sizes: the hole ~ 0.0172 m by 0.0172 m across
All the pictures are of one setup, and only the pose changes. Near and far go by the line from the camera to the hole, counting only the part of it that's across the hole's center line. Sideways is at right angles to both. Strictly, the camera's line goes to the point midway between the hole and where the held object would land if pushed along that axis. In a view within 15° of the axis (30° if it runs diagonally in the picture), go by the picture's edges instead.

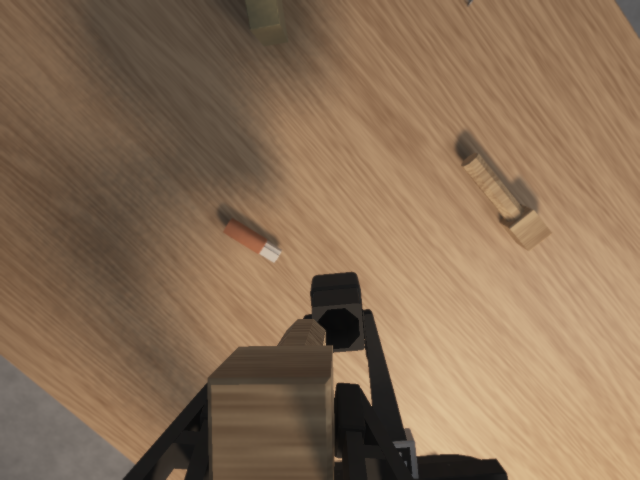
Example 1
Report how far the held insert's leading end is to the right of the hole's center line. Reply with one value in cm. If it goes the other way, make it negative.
-1.26
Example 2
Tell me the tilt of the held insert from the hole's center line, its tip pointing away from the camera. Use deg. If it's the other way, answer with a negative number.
+11
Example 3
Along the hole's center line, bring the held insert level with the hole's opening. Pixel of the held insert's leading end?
[307, 329]
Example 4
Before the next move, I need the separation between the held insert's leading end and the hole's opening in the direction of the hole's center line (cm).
0.93 cm

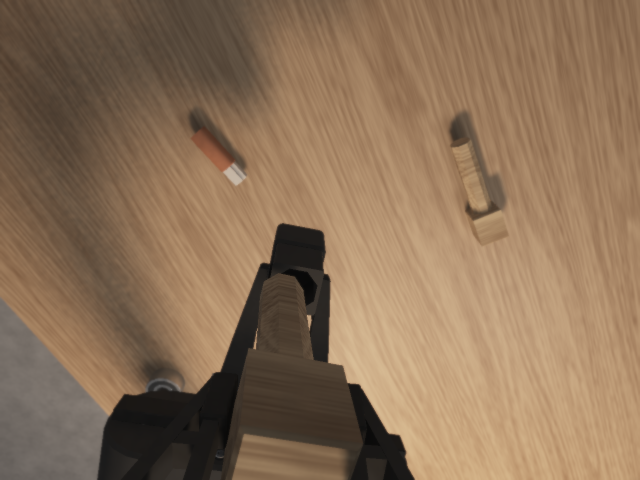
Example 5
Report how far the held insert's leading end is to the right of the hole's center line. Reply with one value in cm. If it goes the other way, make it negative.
-0.48
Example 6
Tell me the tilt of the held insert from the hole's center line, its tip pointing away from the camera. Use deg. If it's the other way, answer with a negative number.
+3
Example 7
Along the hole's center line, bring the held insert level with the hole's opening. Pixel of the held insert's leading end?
[282, 285]
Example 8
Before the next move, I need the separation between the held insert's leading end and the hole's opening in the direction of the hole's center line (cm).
0.62 cm

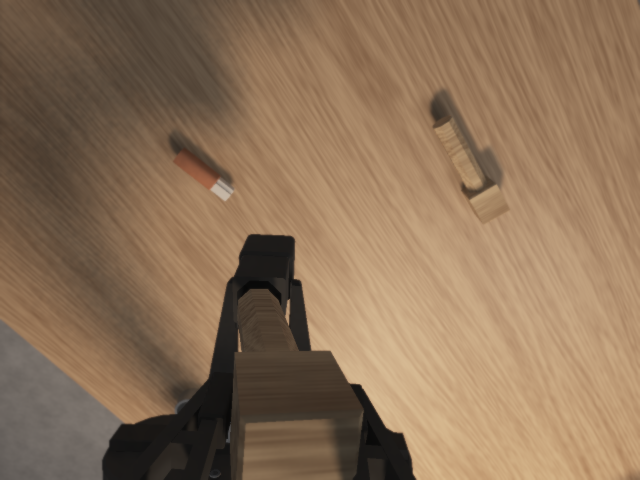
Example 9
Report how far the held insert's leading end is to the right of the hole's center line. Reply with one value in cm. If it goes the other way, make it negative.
+0.02
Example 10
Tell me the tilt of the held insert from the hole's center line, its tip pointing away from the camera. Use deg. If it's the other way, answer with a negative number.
+11
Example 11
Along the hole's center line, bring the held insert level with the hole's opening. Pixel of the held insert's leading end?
[259, 302]
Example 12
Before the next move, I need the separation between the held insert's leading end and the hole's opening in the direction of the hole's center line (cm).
0.41 cm

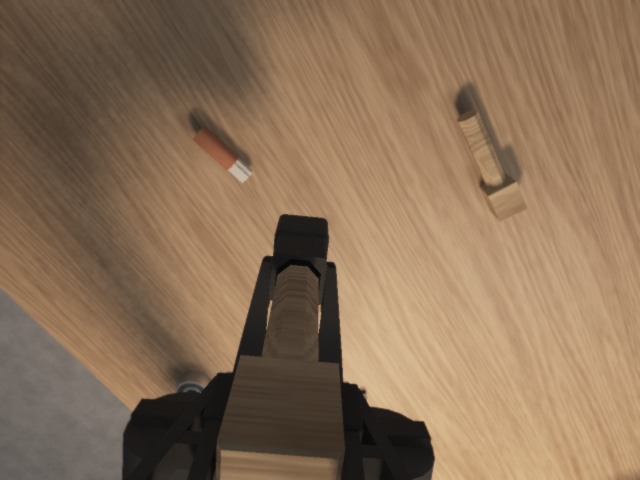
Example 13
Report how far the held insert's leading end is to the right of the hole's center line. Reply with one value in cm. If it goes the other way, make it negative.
0.00
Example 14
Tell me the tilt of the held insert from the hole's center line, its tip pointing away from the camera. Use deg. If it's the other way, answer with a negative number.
0
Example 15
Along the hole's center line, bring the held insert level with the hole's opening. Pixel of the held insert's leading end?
[297, 280]
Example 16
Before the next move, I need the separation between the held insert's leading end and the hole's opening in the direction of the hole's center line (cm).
0.27 cm

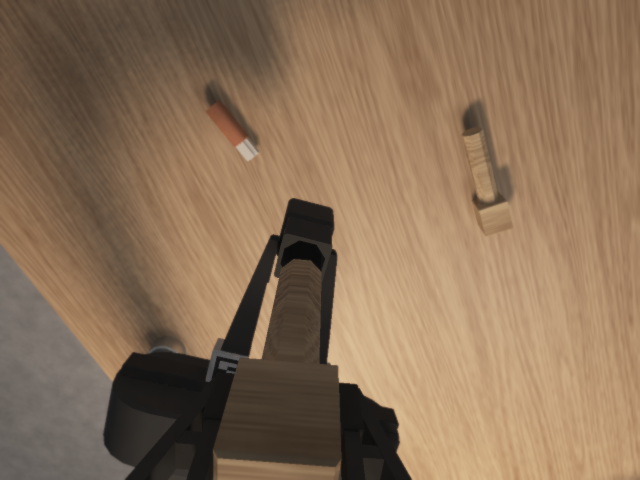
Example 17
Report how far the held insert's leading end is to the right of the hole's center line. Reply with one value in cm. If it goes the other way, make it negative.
-0.01
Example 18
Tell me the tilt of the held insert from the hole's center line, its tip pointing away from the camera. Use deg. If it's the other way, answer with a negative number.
-1
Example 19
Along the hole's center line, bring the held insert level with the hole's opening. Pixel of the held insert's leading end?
[302, 259]
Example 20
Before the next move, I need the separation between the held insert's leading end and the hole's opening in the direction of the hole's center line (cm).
1.61 cm

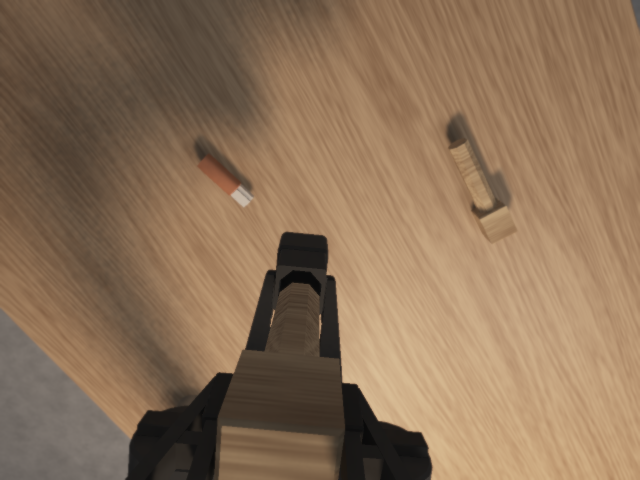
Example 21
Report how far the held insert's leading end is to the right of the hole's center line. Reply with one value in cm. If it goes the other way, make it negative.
0.00
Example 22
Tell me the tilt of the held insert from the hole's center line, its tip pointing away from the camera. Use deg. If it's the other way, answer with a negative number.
+3
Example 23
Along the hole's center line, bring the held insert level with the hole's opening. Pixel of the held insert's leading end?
[299, 289]
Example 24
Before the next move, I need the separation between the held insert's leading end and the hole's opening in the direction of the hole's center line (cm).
1.16 cm

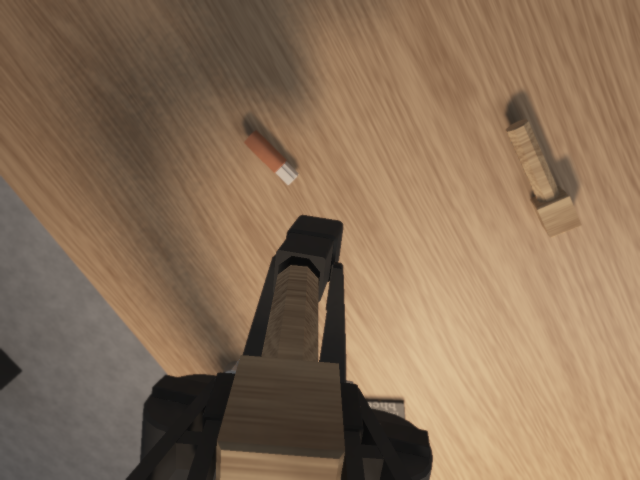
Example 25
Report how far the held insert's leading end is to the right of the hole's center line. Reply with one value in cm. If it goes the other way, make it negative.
+0.08
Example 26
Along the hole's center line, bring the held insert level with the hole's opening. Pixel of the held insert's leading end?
[303, 270]
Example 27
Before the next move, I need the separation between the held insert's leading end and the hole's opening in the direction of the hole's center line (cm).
1.17 cm

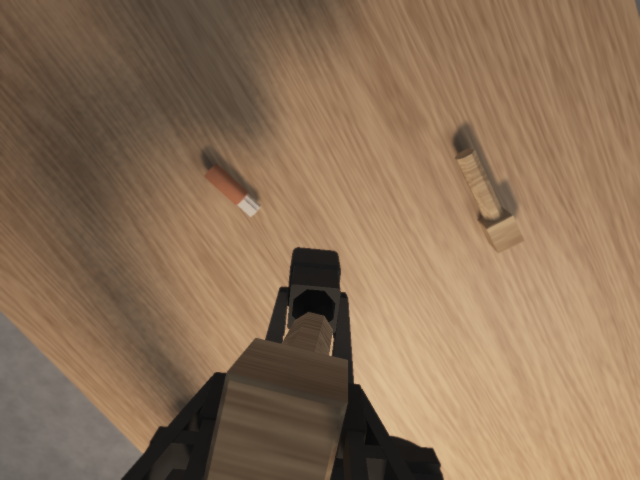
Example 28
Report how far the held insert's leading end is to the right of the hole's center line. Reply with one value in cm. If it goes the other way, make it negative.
-0.05
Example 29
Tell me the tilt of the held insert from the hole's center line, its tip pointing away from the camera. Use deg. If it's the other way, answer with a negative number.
+15
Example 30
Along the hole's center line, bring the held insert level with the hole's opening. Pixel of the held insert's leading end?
[312, 319]
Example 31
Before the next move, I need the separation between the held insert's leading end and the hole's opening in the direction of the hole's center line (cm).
1.13 cm
